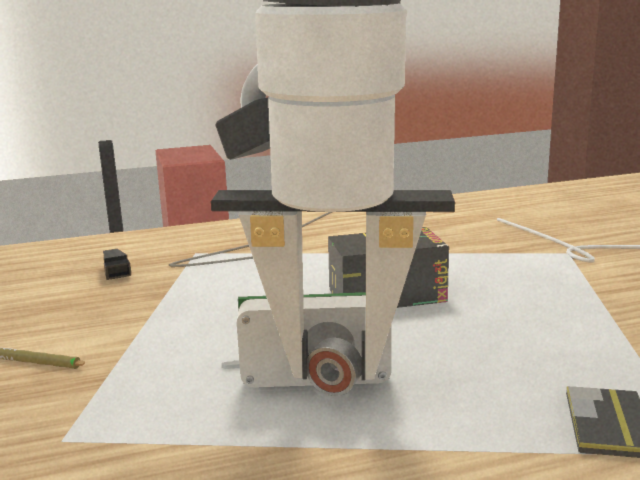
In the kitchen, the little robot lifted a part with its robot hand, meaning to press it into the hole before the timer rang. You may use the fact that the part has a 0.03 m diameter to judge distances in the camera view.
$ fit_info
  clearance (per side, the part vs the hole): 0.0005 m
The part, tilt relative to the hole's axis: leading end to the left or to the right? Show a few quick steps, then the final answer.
Leading end at (338, 361)
10 mm back along its center line: (331, 369)
If it were straight, that would be at (338, 370)
The difference has a component of 7.1 px to the left
At about 1.8 px/mm, that's 7.1 / 1.8 = 3.9 mm
Its back end leans asin(3.9 / 10) = 23° that way, so its leading end points to the right
Final answer: Right

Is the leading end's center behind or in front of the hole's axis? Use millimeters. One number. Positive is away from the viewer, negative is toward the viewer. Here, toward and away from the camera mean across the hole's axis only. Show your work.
Leading end at (338, 361), hole at (328, 345)
Gap along the axis ≈ 12.2 mm
Pushed straight in, it lands at (337, 351)
Its miss has a component of 6.4 px away from the viewer
Scale that way ≈ 1.54 px/mm
Offset = 6.4 / 1.54 = 4.2 mm
Final answer: 4.2

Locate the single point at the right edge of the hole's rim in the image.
(354, 344)

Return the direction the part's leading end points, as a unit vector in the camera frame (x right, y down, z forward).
[0.38, -0.30, 0.87]

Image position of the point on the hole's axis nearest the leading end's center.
(328, 355)
